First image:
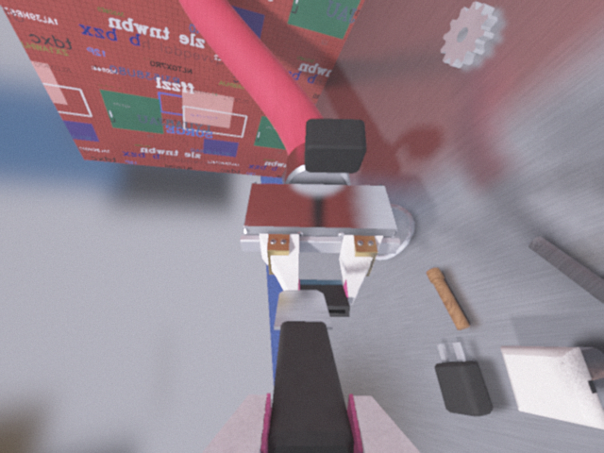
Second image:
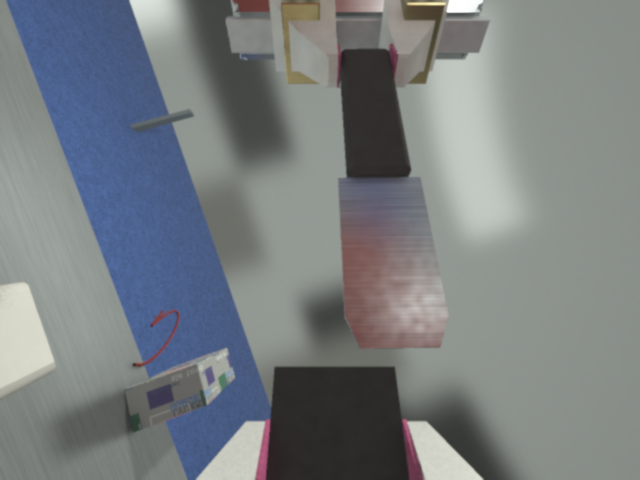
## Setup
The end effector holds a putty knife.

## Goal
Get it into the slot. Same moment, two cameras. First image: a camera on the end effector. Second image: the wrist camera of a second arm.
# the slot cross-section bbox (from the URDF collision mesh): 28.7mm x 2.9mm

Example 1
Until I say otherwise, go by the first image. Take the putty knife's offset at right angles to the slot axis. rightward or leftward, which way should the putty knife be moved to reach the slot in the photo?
rightward
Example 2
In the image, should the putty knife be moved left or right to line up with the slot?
Right
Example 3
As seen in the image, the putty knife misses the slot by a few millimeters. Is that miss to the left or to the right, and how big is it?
To the left, 14.1 mm
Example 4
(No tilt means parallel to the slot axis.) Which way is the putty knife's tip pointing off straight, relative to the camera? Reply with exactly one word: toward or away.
away
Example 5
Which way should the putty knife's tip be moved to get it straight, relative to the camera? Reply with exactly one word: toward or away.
toward
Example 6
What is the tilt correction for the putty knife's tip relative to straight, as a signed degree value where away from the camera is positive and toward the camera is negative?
-7°
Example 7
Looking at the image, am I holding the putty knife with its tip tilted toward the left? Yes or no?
Yes
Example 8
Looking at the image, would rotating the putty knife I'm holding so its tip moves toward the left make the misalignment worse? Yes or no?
Yes
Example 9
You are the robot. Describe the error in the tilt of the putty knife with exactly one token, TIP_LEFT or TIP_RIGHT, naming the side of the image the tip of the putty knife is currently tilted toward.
TIP_LEFT
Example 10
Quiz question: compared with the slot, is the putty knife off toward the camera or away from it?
Toward it
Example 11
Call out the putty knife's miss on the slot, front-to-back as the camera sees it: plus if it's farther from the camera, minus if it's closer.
-17.6 mm
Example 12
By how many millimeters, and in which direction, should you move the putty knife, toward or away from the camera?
17.6 mm away from the camera
